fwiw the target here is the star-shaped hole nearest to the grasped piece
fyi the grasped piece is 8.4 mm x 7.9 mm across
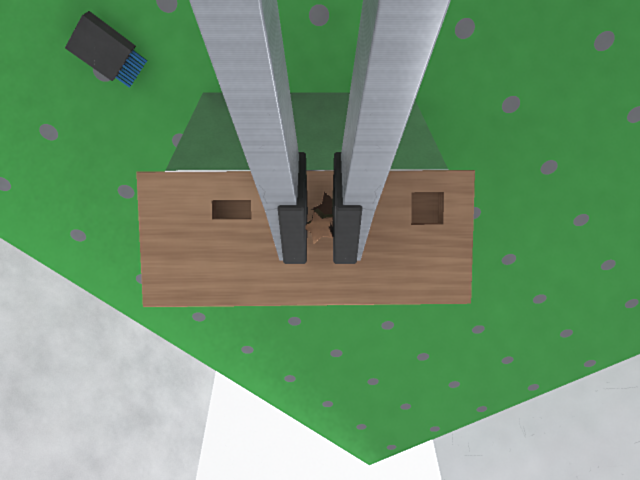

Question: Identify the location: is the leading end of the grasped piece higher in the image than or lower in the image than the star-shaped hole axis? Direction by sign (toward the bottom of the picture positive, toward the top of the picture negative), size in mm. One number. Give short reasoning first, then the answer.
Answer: Leading end at (322, 222), star-shaped hole at (330, 209)
Gap along the axis ≈ 1.9 mm
Pushed straight in, it lands at (322, 221)
Its miss has a component of 12.6 px toward the bottom of the picture
Scale that way ≈ 3.31 px/mm
Offset = 12.6 / 3.31 = 3.8 mm
Answer: 3.8

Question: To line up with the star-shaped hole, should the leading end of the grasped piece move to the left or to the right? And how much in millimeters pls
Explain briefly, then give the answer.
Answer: Leading end at (322, 222), star-shaped hole at (330, 209)
Gap along the axis ≈ 1.9 mm
Pushed straight in, it lands at (322, 221)
Its miss has a component of 7.8 px to the left
Scale that way ≈ 3.31 px/mm
Offset = 7.8 / 3.31 = 2.4 mm
Answer: right, 2.4 mm

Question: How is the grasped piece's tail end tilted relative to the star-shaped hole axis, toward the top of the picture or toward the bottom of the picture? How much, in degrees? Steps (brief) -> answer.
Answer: Leading end at (322, 222)
20 mm back along its center line: (319, 226)
If it were straight, that would be at (324, 227)
The difference has a component of 1.3 px toward the top of the picture
At about 3.9 px/mm, that's 1.3 / 3.9 = 0.3 mm
Its tail end leans asin(0.3 / 20) = 1° that way, so its leading end points toward the bottom of the picture
Answer: up, 1°

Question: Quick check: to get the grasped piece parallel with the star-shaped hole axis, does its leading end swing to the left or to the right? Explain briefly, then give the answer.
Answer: Leading end at (322, 222)
20 mm back along its center line: (319, 226)
If it were straight, that would be at (324, 227)
The difference has a component of 4.6 px to the left
At about 3.91 px/mm, that's 4.6 / 3.91 = 1.2 mm
Its tail end leans asin(1.2 / 20) = 3° that way, so its leading end points to the right
Answer: left

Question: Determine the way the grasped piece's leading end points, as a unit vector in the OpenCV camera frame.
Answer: [0.04, -0.09, 1.00]

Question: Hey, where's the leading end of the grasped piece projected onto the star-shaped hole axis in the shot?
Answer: (330, 209)
